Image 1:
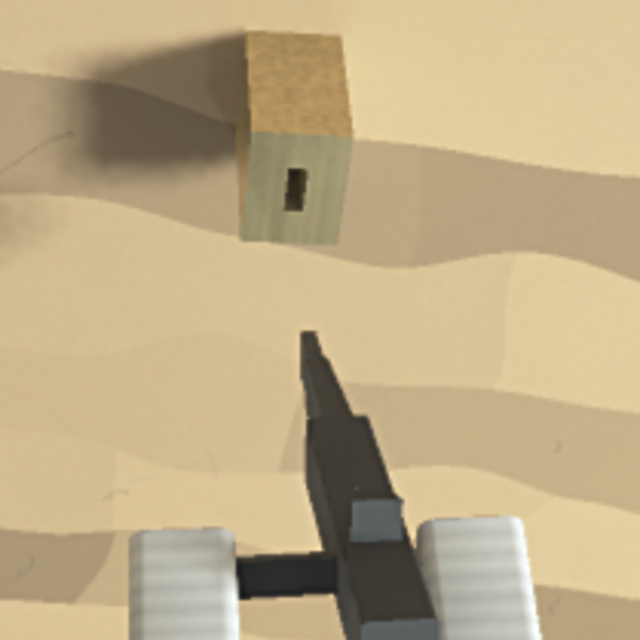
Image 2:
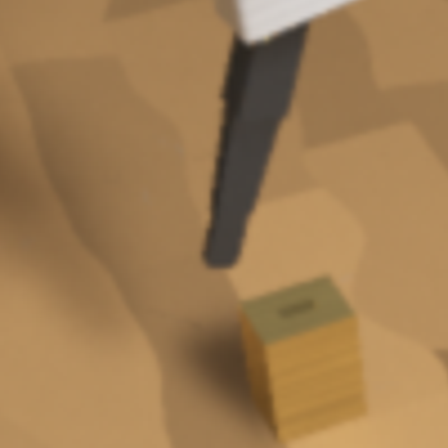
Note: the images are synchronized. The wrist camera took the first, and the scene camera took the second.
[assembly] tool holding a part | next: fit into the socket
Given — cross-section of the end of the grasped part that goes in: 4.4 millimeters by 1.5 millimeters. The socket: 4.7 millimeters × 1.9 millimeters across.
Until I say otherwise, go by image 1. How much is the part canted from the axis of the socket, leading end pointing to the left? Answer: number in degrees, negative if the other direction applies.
5

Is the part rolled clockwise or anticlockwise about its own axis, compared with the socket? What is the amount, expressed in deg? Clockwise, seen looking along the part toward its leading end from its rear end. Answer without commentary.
4° anticlockwise

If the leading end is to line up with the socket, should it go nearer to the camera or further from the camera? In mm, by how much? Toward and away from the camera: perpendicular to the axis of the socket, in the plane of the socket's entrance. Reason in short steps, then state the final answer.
Image 1: leading end at (306, 347), socket at (295, 190)
Image 2: leading end at (218, 266), socket at (297, 309)
Let g be the gap along the axis, d the offset away from image 1's camera, and s the offset to the right in image 1
s ≈ -0.3 mm
In image 1 it looks 14.3 mm out along the axis: 0.59 g + 0.81 d = 14.3
In image 2 it looks 6.1 mm out along the axis: 0.78 g - 0.29 d - 0.56 s = 6.1
Solving: g = 11.1 mm, d = 9.5 mm
=> 9.5 mm nearer

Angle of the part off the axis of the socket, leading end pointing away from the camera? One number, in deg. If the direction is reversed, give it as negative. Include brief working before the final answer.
Leading end at (306, 347)
30 mm back along its center line: (350, 497)
If it were straight, that would be at (325, 587)
The difference has a component of 74.5 px nearer to the camera
At about 8.34 px/mm, that's 74.5 / 8.34 = 8.9 mm
Its rear end leans asin(8.9 / 30) = 17° that way, so its leading end points further from the camera
=> 17
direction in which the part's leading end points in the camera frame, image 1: [-0.09, -0.55, 0.83]
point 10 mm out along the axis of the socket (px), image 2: (289, 245)
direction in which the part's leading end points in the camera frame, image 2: [-0.28, 0.76, 0.58]
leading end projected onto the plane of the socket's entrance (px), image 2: (230, 338)
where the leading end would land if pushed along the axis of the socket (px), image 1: (299, 271)
